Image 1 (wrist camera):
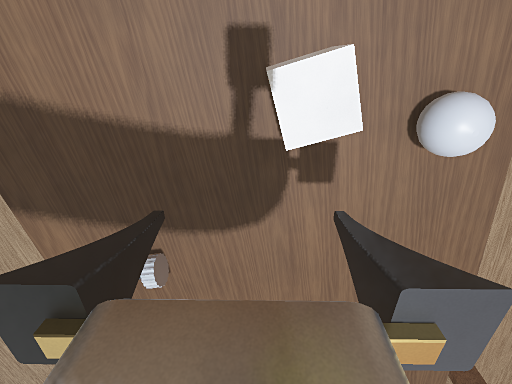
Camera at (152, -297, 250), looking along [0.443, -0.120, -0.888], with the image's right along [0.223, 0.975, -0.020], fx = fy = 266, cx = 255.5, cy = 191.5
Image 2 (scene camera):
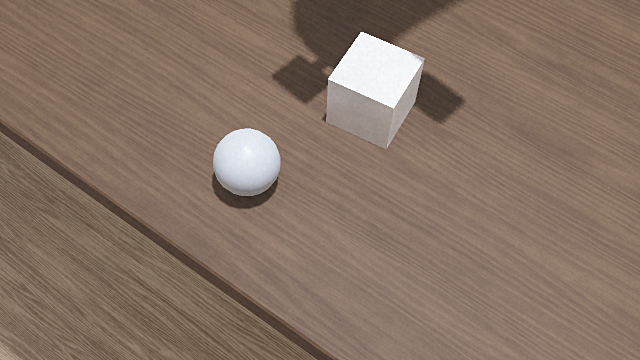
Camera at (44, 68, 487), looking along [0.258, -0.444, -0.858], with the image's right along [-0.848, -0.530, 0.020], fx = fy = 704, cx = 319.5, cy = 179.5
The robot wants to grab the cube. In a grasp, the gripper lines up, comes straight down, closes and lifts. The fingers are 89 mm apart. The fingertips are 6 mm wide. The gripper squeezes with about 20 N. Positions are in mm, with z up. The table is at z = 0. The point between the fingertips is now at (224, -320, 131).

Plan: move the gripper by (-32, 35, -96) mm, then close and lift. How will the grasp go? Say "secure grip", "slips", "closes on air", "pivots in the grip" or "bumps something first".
bumps something first
